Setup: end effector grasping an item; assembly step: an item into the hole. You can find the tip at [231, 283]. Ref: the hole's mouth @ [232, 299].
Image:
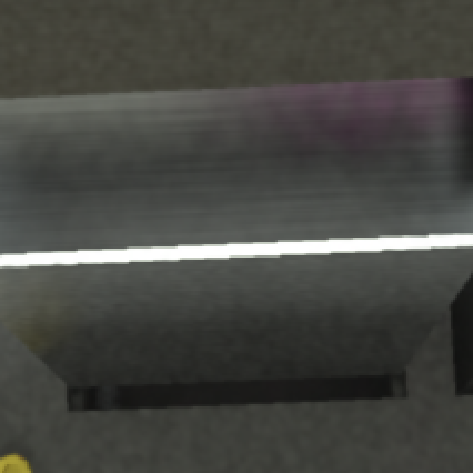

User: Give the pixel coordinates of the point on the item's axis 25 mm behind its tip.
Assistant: [226, 243]
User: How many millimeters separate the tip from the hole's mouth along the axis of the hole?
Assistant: Hard to tell when looking along the axis: about 3 to 25 mm. A look from the side would settle it.
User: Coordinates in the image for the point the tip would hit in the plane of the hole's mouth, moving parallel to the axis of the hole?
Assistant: [232, 292]
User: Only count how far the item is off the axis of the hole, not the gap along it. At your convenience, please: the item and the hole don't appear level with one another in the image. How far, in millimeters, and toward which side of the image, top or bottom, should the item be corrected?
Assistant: Toward the bottom, 1.2 mm
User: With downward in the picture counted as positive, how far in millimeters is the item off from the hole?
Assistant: -1.2 mm
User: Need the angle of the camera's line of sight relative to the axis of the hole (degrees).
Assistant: 12
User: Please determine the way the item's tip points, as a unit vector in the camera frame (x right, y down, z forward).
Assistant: [0.03, 0.13, 0.99]
